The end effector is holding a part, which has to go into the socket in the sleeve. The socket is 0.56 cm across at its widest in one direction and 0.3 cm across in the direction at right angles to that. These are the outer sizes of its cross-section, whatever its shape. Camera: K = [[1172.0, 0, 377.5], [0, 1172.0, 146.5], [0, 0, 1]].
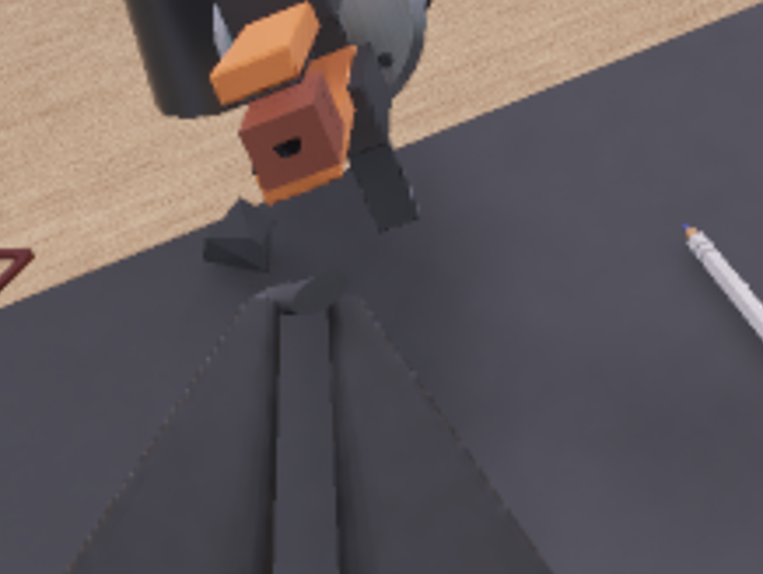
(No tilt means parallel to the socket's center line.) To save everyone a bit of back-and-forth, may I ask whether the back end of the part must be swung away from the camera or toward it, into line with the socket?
Away
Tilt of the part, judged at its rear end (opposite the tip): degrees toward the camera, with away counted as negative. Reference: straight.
31°
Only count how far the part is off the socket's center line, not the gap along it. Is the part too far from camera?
No
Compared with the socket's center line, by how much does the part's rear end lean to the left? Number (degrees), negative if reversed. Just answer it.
-9
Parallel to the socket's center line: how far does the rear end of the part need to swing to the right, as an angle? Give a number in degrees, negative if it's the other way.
-9
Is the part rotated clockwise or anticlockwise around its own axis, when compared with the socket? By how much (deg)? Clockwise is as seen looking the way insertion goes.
Can't tell exactly from this view: somewhere between 21 degrees clockwise and 14 degrees anticlockwise. A closer look or another angle would help.
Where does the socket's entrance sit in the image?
(289, 148)
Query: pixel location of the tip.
(258, 303)
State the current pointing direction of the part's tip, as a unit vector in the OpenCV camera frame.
[-0.27, 0.16, 0.95]
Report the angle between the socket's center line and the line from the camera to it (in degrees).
20
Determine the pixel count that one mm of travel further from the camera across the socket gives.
4.9
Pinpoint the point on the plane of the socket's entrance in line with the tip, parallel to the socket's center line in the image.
(297, 142)
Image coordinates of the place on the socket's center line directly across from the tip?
(247, 311)
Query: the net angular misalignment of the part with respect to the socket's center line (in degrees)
32
